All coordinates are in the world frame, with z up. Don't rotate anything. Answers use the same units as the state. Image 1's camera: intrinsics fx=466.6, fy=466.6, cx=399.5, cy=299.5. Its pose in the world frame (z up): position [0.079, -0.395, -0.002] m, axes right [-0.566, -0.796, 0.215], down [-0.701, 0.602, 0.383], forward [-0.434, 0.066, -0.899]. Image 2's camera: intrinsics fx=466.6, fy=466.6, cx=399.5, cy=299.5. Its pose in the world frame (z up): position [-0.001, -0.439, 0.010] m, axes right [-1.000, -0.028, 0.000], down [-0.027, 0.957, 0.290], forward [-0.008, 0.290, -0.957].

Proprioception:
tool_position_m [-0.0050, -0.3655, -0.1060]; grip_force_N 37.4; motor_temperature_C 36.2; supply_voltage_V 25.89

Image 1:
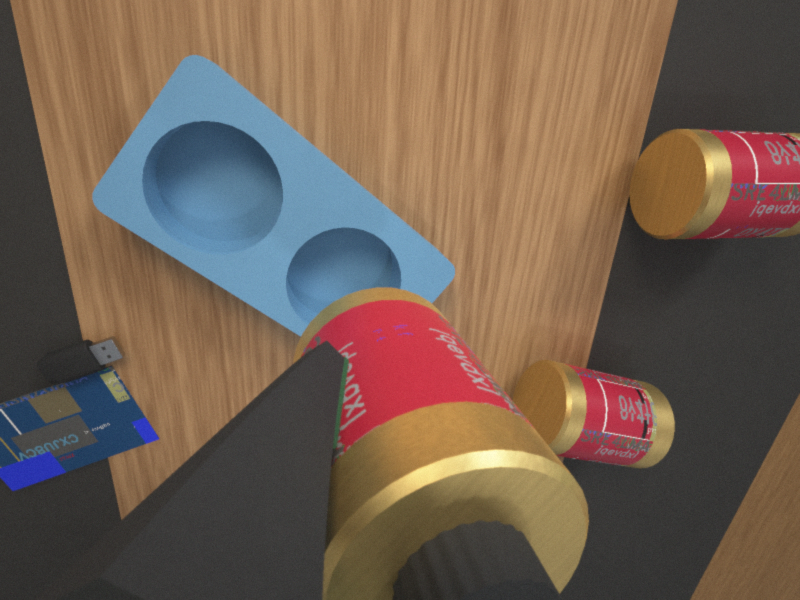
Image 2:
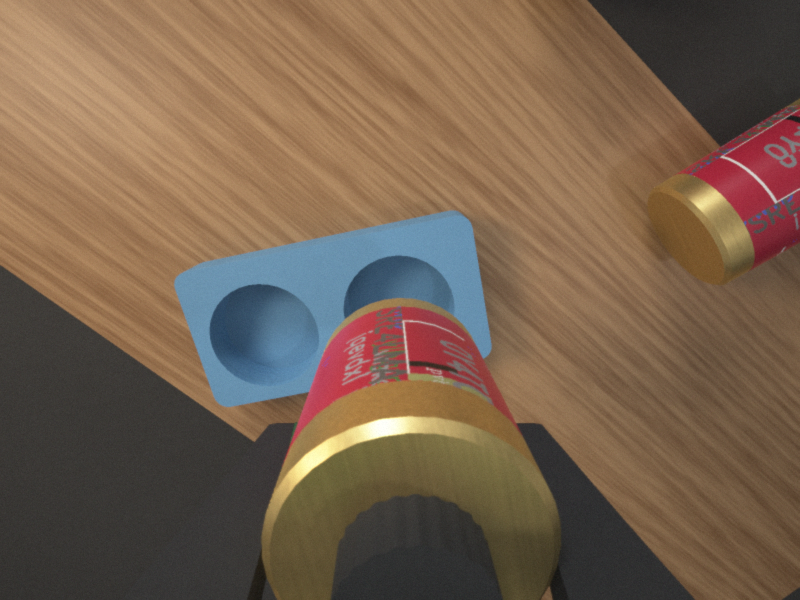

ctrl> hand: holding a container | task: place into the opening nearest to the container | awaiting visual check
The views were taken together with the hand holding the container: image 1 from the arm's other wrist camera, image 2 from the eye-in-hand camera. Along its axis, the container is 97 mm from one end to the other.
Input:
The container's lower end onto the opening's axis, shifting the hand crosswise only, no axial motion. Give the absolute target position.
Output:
[-0.0043, -0.3634, -0.1060]
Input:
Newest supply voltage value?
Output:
25.89 V
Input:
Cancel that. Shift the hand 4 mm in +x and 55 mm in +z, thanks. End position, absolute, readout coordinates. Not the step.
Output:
[-0.0010, -0.3655, -0.0510]
